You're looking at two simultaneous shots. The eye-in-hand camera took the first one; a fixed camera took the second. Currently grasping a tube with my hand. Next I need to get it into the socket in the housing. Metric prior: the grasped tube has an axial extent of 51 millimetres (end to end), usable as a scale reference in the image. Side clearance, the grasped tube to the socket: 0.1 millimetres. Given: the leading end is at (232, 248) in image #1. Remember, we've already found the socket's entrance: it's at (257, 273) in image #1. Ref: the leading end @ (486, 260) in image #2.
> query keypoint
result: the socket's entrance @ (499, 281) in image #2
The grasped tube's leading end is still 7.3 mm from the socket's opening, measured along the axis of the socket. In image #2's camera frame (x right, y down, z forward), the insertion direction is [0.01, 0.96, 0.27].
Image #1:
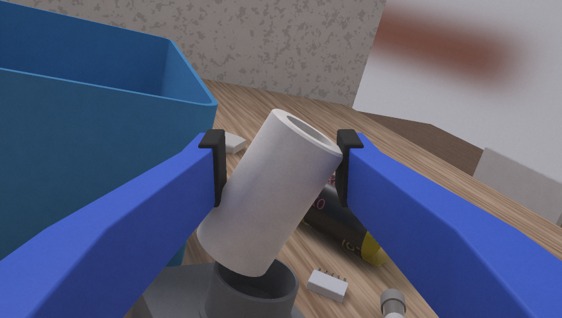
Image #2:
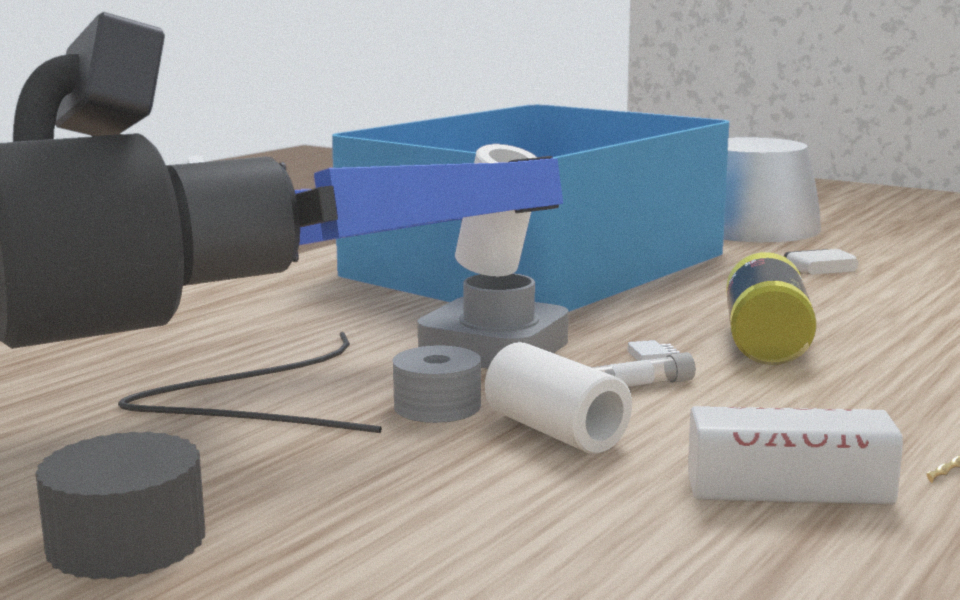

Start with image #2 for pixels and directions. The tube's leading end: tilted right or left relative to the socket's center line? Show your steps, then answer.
Leading end at (486, 260)
50 mm back along its center line: (509, 158)
If it were straight, that would be at (485, 149)
The difference has a component of 23.2 px right
At about 2.3 px/mm, that's 23.2 / 2.3 = 10.1 mm
Its tail end leans asin(10.1 / 50) = 12° that way, so its leading end points left
Final answer: Left
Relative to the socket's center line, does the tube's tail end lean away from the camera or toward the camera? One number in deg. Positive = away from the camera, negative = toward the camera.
-13
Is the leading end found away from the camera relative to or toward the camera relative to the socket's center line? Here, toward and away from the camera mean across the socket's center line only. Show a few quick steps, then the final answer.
Image #2: leading end at (486, 260), socket at (499, 281)
Image #1: leading end at (232, 248), socket at (257, 273)
Let g be the gap along the axis, d the offset away from image #2's camera, and s the offset to the right in image #2
s ≈ -5.6 mm
In image #2 it looks 9.5 mm out along the axis: 0.97 g + 0.26 d = 9.5
In image #1 it looks -10.9 mm across the axis (right is positive): -0.9 d + 0.43 s = -10.9
Solving: g = 7.3 mm, d = 9.4 mm
Final answer: Away
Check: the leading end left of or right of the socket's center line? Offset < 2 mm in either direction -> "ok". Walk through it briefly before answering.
Leading end at (486, 260), socket at (499, 281)
Gap along the axis ≈ 7.3 mm
Pushed straight in, it lands at (486, 276)
Its miss has a component of 12.4 px left
Scale that way ≈ 2.23 px/mm
Offset = 12.4 / 2.23 = 5.6 mm
Final answer: Left
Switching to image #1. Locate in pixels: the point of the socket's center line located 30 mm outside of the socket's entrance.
(278, 199)
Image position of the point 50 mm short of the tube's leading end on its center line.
(309, 132)
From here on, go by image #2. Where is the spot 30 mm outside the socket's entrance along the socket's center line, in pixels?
(498, 214)
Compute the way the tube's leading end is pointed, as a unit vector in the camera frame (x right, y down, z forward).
[-0.19, 0.86, 0.48]
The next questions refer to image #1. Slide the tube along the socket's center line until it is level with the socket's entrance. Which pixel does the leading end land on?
(227, 266)
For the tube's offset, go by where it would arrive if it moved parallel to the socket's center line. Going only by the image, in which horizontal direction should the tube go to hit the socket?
Rightward
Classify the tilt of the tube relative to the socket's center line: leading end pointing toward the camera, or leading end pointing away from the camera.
Toward
